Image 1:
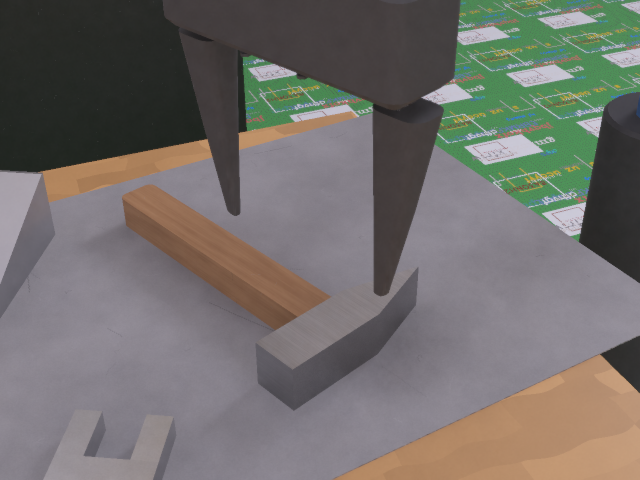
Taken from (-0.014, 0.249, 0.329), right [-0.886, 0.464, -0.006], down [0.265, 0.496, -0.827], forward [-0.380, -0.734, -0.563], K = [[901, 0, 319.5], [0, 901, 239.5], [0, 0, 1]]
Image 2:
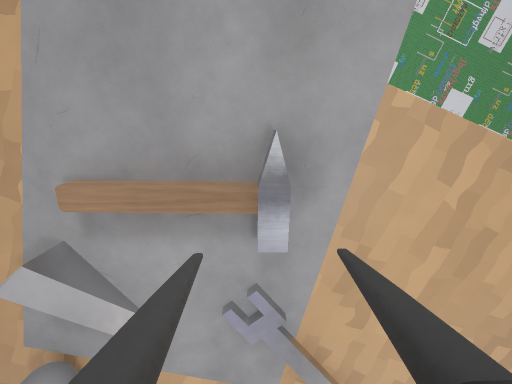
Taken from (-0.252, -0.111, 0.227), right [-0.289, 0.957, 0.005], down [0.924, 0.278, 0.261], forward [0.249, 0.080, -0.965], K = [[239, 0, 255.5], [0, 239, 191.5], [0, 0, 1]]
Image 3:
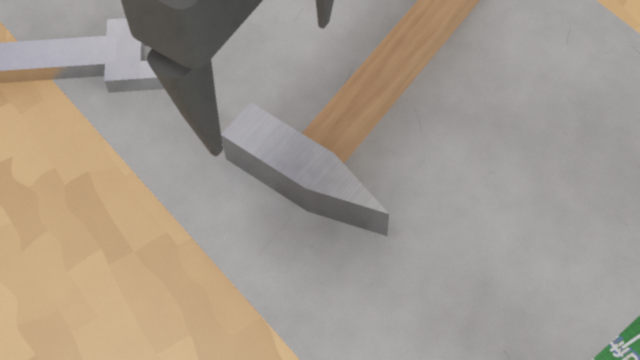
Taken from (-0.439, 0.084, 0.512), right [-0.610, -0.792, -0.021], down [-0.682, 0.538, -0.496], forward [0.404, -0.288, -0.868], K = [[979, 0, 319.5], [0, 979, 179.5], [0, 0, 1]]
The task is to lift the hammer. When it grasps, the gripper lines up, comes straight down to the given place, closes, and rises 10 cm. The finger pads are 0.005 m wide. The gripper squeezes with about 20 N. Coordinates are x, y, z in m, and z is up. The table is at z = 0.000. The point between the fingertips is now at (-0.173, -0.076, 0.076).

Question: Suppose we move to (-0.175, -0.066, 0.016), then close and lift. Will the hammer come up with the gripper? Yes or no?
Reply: Yes

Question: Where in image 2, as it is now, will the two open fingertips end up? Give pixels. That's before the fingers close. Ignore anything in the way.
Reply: (227, 223) and (326, 220)

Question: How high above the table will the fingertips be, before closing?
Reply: 0.016 m

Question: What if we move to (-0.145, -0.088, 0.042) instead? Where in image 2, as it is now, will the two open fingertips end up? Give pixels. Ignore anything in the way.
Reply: (190, 259) and (298, 256)

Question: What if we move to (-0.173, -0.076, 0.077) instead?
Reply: (202, 255) and (337, 251)

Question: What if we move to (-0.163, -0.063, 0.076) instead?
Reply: (218, 273) and (349, 269)

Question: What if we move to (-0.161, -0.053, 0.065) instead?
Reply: (231, 269) and (354, 265)
